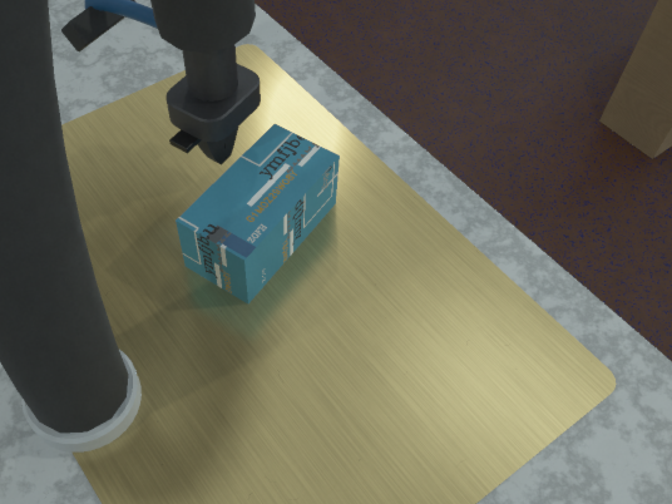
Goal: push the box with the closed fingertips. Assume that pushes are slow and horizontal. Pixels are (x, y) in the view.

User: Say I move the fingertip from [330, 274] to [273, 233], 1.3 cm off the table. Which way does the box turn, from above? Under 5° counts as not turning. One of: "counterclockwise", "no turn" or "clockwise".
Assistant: no turn
